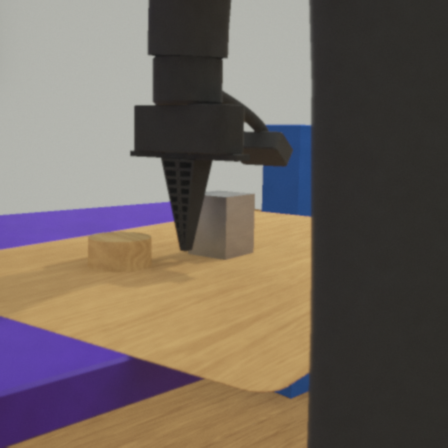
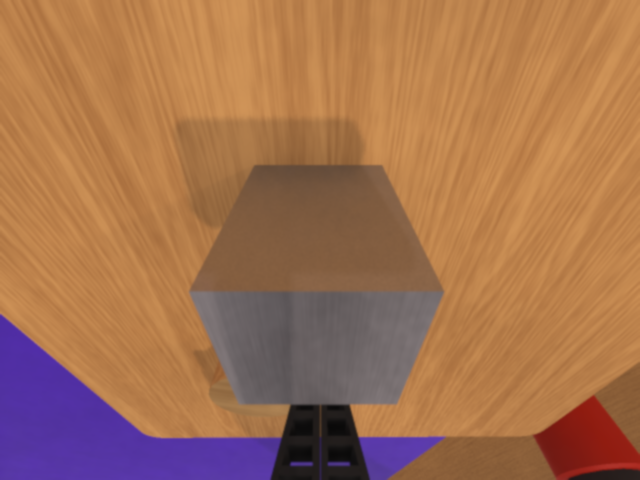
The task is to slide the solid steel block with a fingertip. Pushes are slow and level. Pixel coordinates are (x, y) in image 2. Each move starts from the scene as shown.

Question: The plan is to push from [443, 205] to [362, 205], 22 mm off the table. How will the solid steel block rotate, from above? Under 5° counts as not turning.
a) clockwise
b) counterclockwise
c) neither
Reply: b

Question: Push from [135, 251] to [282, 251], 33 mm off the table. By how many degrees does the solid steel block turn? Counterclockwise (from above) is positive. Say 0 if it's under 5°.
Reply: -7

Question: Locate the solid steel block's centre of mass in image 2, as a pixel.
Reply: [318, 271]

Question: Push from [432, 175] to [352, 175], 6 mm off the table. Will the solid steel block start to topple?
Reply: No

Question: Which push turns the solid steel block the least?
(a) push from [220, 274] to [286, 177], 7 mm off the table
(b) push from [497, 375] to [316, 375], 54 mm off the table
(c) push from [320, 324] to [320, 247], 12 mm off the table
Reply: (c)

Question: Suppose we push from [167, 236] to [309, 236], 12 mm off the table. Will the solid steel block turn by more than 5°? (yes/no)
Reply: no

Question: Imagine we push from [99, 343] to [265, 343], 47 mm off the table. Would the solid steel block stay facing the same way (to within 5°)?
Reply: No.

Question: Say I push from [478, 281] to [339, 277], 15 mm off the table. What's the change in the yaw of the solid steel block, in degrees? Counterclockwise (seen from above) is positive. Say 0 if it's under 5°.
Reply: -24

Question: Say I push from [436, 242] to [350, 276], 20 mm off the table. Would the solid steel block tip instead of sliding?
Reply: No

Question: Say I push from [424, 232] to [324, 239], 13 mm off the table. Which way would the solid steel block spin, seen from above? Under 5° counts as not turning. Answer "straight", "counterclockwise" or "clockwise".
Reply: straight
